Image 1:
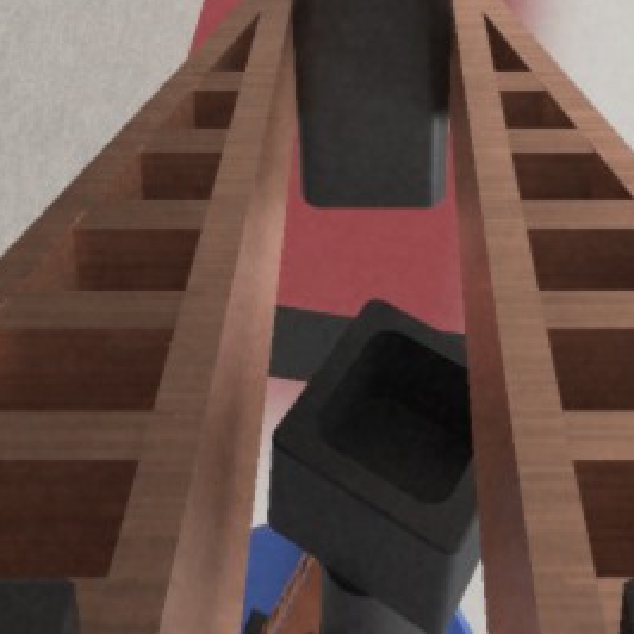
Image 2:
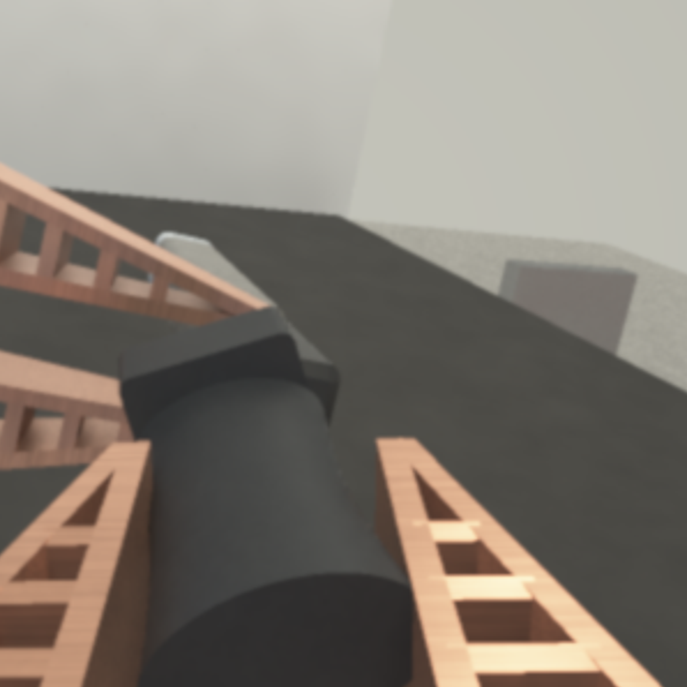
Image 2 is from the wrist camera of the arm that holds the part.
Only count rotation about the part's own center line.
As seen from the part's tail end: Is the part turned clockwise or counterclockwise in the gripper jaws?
Counterclockwise
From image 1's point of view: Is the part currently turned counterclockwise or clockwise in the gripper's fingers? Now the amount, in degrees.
Clockwise, 14 degrees
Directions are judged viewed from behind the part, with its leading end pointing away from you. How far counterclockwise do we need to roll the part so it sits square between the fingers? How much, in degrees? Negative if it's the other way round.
-14
